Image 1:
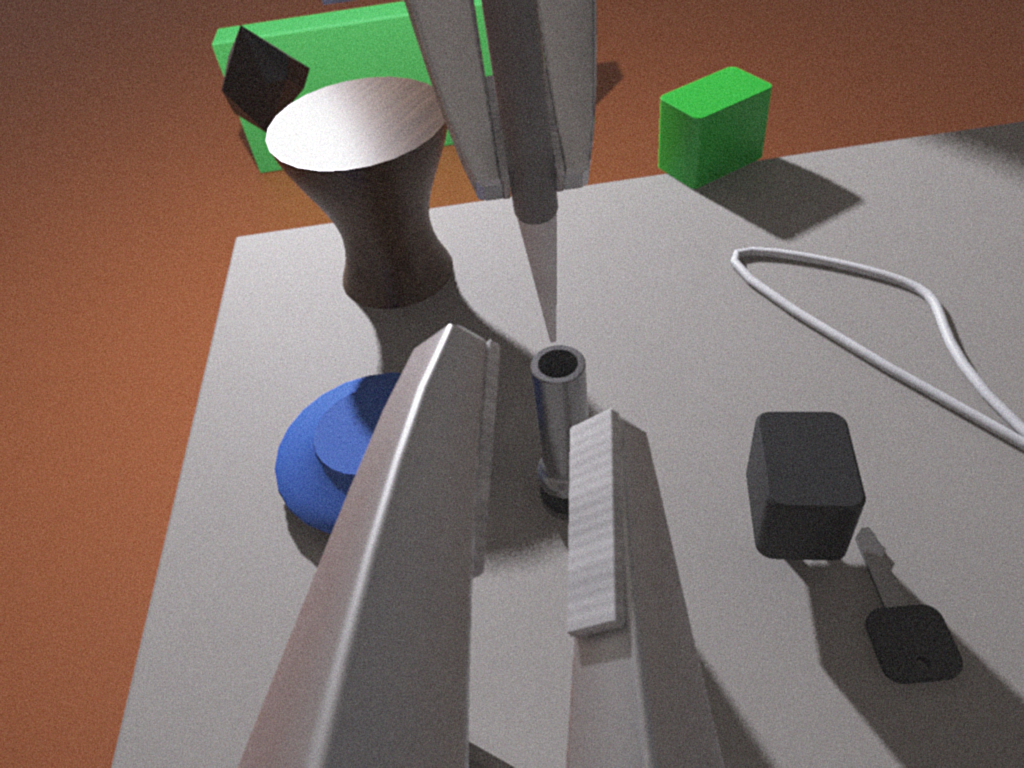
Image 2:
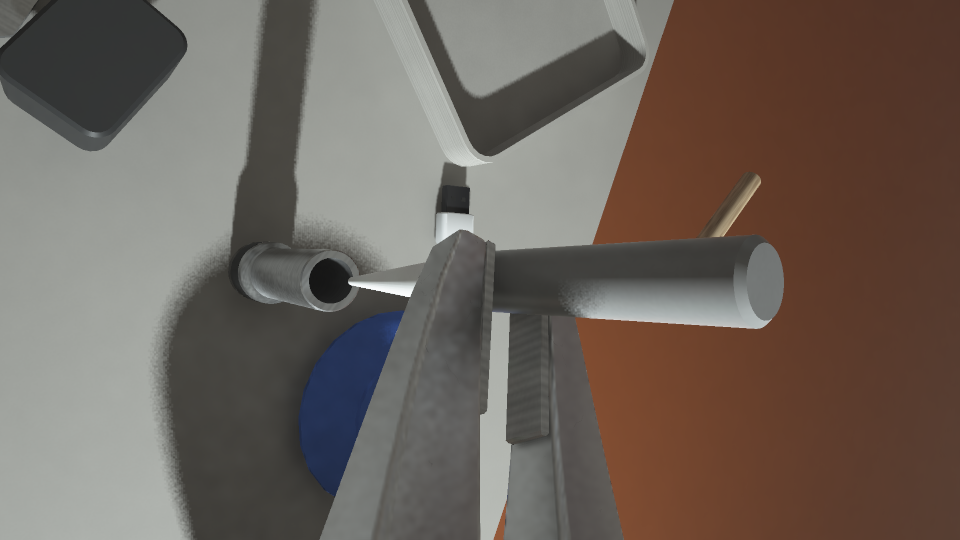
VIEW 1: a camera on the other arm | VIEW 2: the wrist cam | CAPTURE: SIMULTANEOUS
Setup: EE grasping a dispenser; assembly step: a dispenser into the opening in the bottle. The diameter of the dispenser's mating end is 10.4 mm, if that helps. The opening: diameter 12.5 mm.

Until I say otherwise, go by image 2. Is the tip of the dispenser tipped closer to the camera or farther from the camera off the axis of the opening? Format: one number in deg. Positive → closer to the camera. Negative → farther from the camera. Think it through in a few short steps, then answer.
If it were straight, the dispenser would be seen about 24° from end-on
It's seen about 26° from end-on
Its rear end leans 26 - 24 = 2° farther from the camera, so its tip points closer to the camera
=> 2
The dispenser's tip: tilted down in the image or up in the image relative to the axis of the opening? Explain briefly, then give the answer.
Tip at [351, 281]
50 mm back along its center line: [470, 281]
If it were straight, that would be at [458, 294]
The difference has a component of 14.7 px up in the image
At about 5.24 px/mm, that's 14.7 / 5.24 = 2.8 mm
Its rear end leans asin(2.8 / 50) = 3° that way, so its tip points down in the image
=> Down
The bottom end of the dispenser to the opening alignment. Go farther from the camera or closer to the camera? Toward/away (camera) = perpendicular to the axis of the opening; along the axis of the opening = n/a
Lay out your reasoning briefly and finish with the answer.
Image 2: tip at [351, 281], opening at [331, 280]
Image 1: tip at [553, 340], opening at [557, 363]
Let g be the gap along the axis, d the offset away from image 2's camera, and s the offset downward in image 2
s ≈ -0.5 mm
In image 2 it looks 5.0 mm out along the axis: 0.37 g + 0.93 d = 5.0
In image 1 it looks 7.1 mm out along the axis: 0.7 g - 0.25 d + 0.66 s = 7.1
Solving: g = 11.0 mm, d = 1.0 mm
=> Closer
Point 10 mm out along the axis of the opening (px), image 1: [555, 340]
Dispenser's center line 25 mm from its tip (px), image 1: [545, 278]
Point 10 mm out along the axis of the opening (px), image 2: [346, 282]
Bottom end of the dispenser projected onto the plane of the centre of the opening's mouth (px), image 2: [335, 279]
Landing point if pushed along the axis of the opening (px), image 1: [555, 365]
